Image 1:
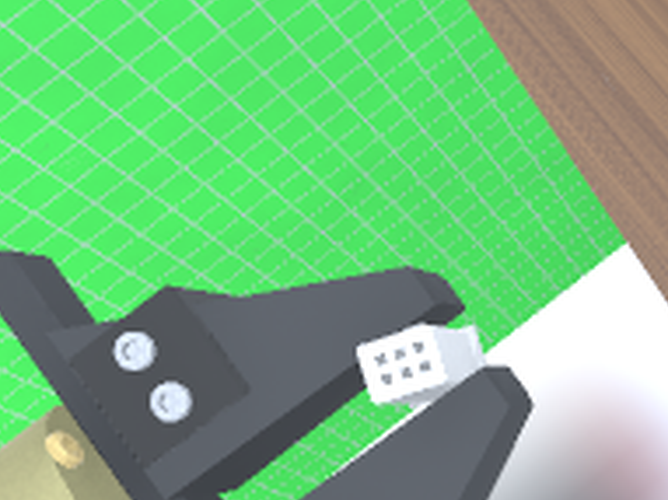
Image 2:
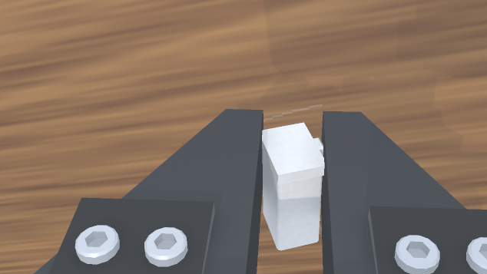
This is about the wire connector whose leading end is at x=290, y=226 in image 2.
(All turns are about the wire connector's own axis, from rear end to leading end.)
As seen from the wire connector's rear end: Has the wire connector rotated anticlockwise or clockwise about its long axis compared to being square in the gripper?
anticlockwise
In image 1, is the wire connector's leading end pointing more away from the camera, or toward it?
toward
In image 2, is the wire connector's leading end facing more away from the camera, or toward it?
away
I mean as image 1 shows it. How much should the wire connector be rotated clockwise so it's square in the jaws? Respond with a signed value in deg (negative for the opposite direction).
-19
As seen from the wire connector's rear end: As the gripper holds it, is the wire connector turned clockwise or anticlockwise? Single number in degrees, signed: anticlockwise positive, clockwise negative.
19
